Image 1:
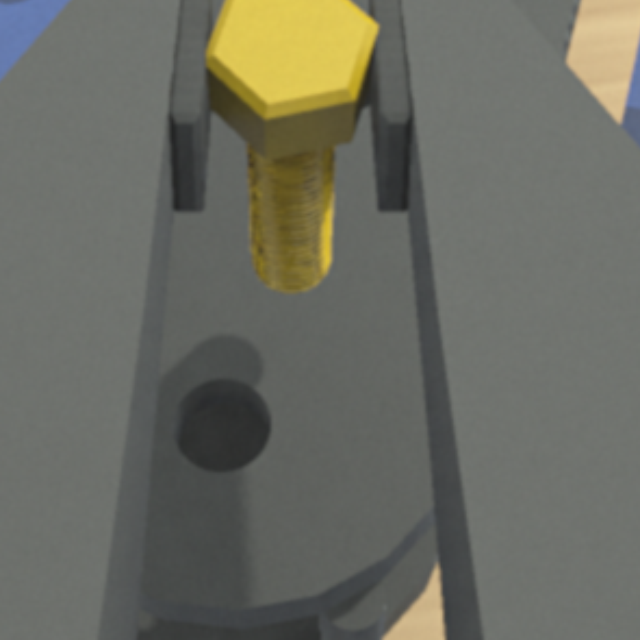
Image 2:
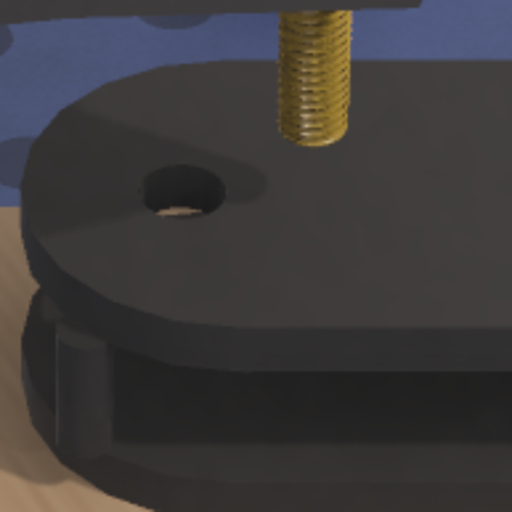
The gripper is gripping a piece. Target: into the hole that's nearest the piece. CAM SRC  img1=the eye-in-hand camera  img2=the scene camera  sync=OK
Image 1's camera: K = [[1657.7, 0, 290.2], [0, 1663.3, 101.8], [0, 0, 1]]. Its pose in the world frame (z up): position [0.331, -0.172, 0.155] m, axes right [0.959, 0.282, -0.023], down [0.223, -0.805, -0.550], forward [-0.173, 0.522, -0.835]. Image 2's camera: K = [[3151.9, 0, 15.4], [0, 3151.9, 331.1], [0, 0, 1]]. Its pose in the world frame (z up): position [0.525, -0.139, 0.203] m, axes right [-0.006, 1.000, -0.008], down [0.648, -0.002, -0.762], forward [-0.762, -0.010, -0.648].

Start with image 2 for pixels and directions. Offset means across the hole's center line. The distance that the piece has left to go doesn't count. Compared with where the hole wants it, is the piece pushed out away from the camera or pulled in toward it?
Pulled in

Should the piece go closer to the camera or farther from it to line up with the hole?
Farther

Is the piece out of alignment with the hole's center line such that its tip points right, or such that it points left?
Right
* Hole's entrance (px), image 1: (222, 424)
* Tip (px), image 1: (290, 259)
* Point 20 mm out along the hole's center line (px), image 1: (204, 307)
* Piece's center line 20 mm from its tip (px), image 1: (290, 125)
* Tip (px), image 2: (312, 126)
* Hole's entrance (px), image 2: (182, 191)
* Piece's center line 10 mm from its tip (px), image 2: (314, 30)
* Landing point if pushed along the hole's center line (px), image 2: (307, 209)
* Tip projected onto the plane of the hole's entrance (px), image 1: (293, 312)
